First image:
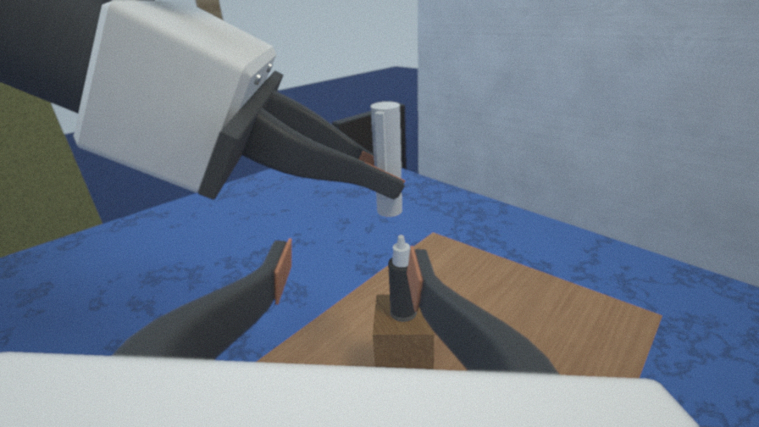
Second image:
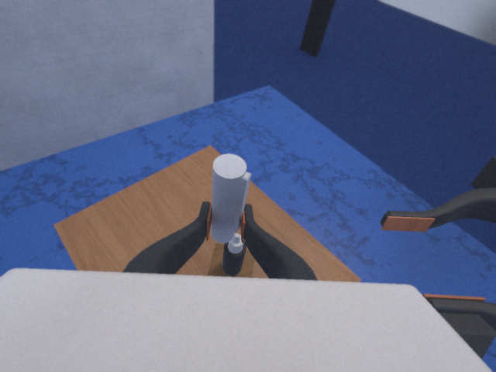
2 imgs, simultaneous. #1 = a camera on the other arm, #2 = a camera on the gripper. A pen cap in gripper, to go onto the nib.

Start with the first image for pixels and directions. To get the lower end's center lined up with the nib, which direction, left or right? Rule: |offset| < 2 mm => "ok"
Right
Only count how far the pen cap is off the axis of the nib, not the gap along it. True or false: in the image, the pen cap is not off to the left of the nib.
False
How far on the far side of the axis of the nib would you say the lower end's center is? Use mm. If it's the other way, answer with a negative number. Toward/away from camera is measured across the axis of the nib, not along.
8.4
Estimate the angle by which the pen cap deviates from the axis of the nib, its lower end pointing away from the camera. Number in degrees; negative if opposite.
0.8
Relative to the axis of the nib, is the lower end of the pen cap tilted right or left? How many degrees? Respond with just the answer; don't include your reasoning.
Left, 0.2 degrees
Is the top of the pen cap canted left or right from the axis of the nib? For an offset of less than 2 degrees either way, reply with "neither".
neither
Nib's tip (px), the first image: (401, 236)
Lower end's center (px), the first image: (389, 211)
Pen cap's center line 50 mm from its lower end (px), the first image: (385, 119)
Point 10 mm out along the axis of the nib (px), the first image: (400, 220)
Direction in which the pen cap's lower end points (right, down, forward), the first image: [0.05, 0.87, 0.48]
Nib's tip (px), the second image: (237, 235)
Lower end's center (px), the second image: (222, 232)
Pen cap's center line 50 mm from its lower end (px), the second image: (228, 176)
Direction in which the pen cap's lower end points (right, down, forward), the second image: [-0.12, 0.63, 0.77]
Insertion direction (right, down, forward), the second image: [-0.10, 0.63, 0.77]
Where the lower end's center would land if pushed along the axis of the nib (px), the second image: (222, 241)
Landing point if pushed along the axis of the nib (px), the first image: (390, 229)
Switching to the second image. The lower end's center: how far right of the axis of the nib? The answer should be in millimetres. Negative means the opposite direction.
-8.7
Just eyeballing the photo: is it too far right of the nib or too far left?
It's too far left.
